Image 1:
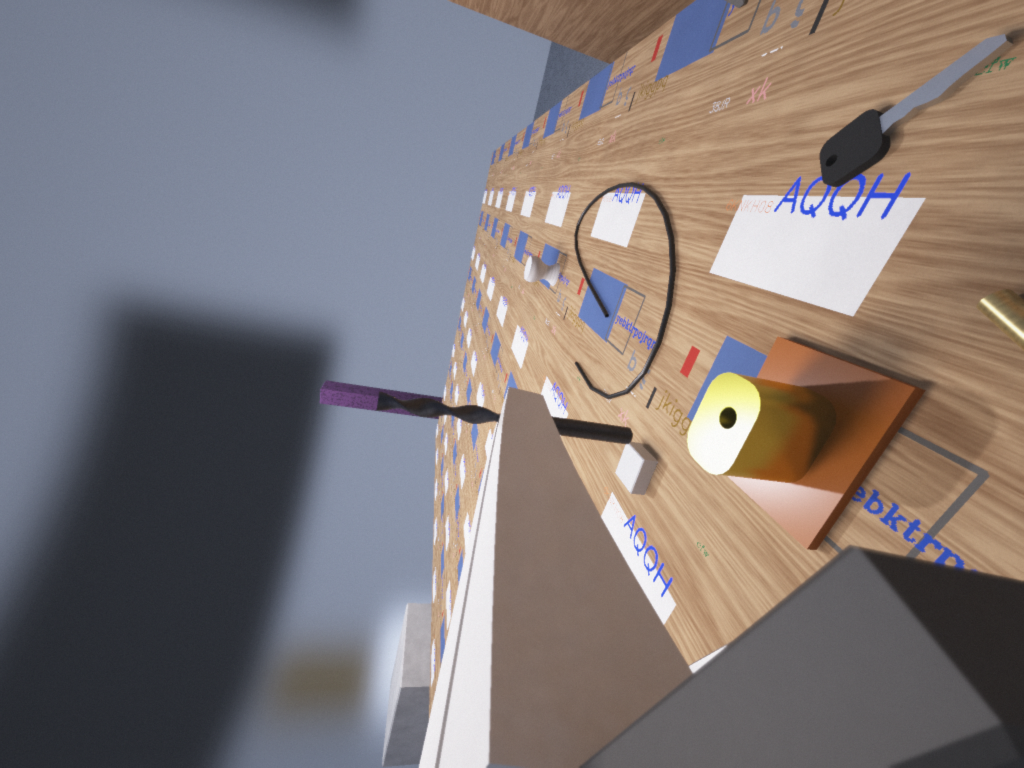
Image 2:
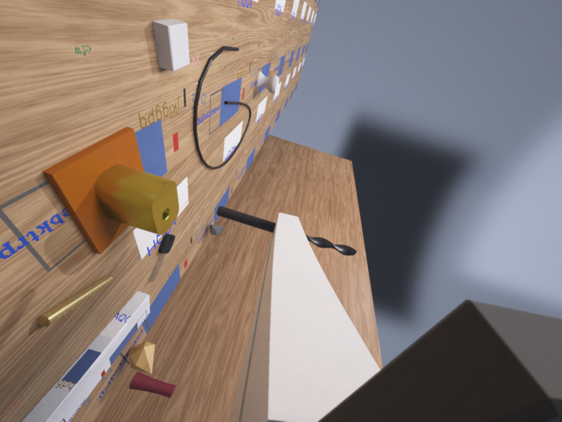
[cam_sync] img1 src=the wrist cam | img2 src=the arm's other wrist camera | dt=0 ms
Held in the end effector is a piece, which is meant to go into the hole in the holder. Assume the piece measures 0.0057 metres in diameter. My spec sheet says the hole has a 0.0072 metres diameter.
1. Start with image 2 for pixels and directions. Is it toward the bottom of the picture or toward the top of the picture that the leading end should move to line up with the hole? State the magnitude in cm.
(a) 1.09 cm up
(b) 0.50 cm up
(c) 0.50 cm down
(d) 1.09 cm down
d
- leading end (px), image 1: (629, 436)

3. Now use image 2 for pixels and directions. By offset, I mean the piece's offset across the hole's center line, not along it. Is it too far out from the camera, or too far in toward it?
Too far in toward the camera, 8.2 mm.
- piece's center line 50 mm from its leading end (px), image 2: (303, 237)
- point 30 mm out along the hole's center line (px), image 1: (648, 404)
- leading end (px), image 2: (218, 210)
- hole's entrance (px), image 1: (727, 417)
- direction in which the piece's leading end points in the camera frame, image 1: [0.96, 0.16, 0.24]
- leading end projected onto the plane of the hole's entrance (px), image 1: (705, 446)
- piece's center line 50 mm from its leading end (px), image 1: (481, 415)
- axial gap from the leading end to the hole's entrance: 2.99 cm
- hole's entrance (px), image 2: (166, 214)
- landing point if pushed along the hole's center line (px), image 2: (166, 194)
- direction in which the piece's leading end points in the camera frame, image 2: [-0.95, -0.30, -0.02]
